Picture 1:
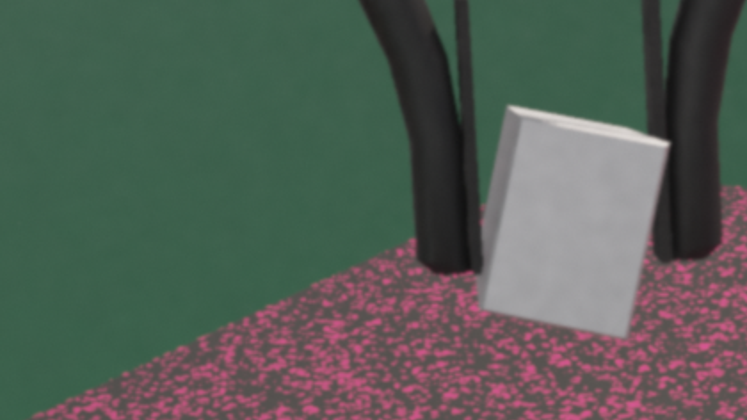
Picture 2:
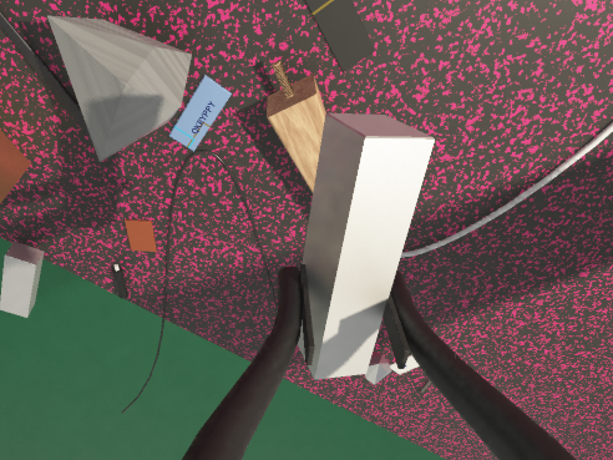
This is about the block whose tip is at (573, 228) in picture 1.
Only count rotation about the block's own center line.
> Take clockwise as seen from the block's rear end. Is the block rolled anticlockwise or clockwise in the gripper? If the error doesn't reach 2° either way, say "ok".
Anticlockwise

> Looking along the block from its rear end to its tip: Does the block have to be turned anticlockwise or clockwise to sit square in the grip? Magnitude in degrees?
15° clockwise

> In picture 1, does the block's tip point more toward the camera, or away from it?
Toward

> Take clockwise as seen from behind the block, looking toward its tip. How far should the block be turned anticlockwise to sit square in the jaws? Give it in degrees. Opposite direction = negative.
-15

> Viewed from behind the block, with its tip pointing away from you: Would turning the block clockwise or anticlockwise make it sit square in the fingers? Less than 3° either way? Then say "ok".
Clockwise
